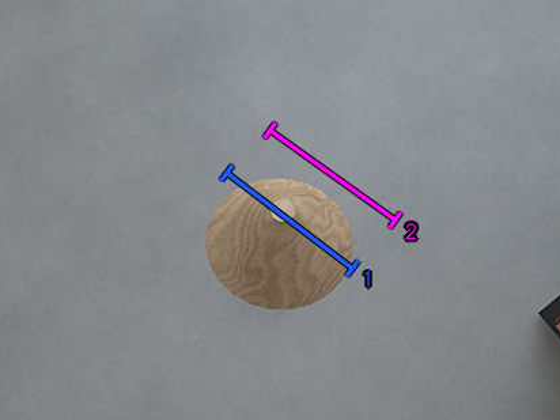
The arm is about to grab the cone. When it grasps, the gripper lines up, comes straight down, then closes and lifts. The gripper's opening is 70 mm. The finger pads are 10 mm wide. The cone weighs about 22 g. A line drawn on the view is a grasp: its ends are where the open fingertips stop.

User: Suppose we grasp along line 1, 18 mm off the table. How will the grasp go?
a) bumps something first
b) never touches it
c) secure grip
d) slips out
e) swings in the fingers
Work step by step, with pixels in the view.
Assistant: Open fingertips: (226, 172) and (352, 268)
Way in: clear.
The fingers overlap it by 9 mm from their tips.
They meet a corner or a slope.
That's too steep for friction to hold.
Answer: d
